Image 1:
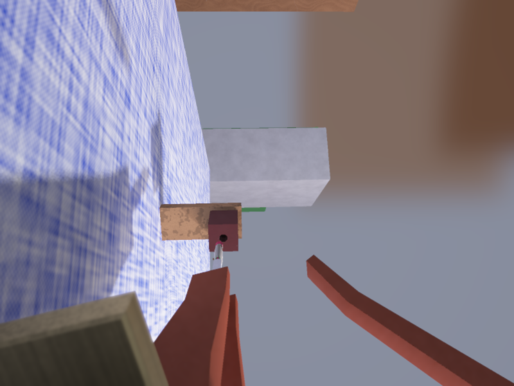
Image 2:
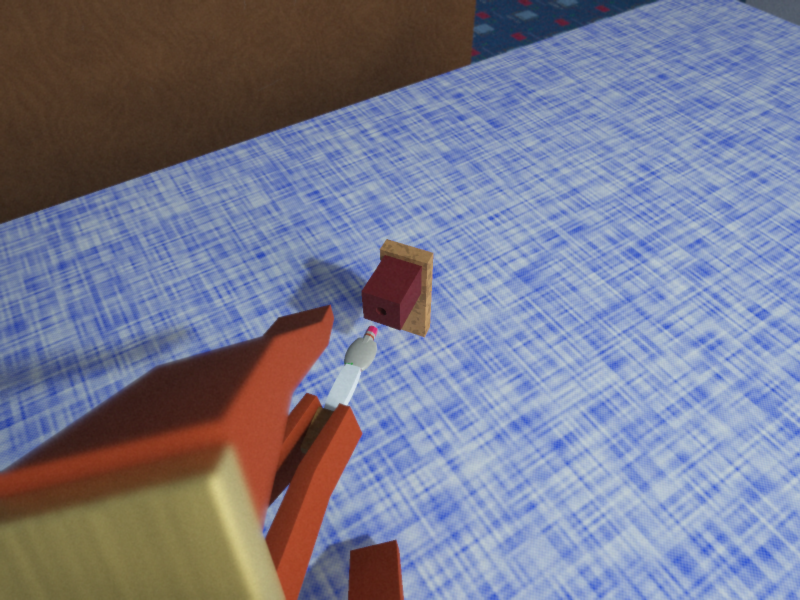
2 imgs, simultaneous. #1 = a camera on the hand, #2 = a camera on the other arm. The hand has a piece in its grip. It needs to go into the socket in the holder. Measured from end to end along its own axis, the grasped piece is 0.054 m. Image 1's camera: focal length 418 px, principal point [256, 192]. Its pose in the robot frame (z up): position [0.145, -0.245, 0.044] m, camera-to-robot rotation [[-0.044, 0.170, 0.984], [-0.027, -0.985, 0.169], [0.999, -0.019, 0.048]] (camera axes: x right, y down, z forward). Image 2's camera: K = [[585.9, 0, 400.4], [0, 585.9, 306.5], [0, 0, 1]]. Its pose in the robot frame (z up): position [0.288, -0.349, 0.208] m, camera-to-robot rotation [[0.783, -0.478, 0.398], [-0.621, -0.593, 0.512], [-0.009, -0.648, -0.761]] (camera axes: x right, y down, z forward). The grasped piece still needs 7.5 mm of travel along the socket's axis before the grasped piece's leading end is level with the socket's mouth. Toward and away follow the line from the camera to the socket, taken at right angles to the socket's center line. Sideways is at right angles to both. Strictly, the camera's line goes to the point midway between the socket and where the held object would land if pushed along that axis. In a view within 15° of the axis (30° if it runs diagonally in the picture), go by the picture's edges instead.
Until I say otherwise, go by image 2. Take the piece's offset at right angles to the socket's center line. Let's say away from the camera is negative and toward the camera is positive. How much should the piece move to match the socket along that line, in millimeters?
+1.8 mm
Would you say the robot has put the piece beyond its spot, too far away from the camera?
Yes
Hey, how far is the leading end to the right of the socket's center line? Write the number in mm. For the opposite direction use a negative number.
0.8
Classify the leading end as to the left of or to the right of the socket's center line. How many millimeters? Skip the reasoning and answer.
right, 0.8 mm
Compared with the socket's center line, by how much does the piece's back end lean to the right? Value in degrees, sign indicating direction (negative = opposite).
3.6
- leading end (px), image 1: [219, 244]
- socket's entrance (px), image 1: [223, 238]
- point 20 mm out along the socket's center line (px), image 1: [222, 255]
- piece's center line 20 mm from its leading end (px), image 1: [217, 265]
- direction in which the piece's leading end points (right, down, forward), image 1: [-0.05, -0.37, 0.93]
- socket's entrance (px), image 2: [381, 311]
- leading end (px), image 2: [373, 328]
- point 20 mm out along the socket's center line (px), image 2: [357, 350]
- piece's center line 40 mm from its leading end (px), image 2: [329, 417]
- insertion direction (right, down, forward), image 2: [0.40, -0.70, 0.59]
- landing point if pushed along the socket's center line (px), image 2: [381, 314]
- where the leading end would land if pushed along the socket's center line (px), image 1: [219, 238]
